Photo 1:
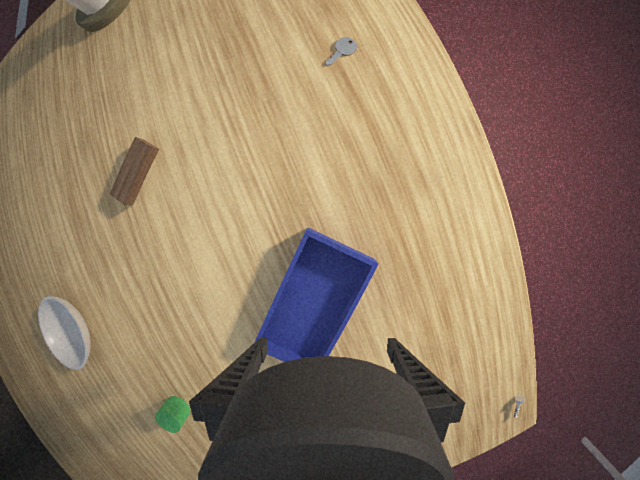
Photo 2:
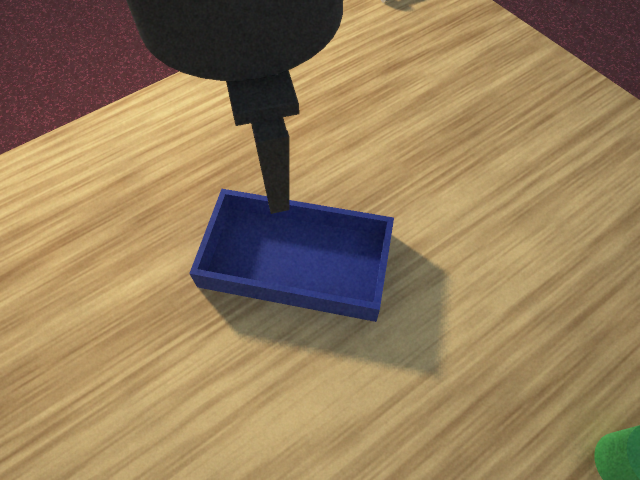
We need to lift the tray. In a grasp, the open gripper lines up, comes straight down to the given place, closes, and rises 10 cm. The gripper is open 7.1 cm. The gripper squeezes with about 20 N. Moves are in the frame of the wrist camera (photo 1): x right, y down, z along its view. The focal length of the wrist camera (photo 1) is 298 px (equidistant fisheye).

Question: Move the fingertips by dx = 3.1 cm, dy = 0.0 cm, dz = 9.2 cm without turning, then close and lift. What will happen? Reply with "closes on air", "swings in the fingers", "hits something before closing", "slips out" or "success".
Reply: success

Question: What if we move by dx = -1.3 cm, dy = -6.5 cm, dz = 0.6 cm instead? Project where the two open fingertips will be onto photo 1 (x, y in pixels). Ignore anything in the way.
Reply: [247, 236] and [366, 236]

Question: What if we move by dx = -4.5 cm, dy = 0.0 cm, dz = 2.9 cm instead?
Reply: [213, 327] and [312, 331]

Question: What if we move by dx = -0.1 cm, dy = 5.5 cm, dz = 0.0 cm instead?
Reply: [270, 419] and [379, 420]

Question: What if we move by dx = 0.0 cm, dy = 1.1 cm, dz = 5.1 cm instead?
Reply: [279, 334] and [372, 335]

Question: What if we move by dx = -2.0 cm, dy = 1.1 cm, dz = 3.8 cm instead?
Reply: [250, 339] and [347, 341]

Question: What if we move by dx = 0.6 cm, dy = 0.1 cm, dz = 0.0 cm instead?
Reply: [278, 346] and [397, 346]

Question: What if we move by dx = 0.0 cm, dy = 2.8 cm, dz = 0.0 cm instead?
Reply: [270, 385] and [384, 386]

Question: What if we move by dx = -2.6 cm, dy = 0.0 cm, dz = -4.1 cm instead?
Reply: [201, 368] and [349, 376]
